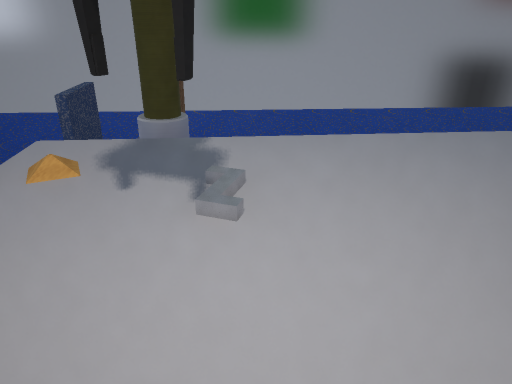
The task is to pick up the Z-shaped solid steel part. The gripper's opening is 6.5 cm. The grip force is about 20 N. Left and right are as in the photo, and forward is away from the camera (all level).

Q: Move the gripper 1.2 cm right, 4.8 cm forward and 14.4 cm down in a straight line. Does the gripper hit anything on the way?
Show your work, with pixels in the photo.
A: Path of the gripper's tip: (141, 77) to (183, 218)
Height above the table: 13.1 cm to -1.3 cm
After 12.2 cm, a finger hits the Z-shaped solid steel part at (211, 200).
Answer: Yes.
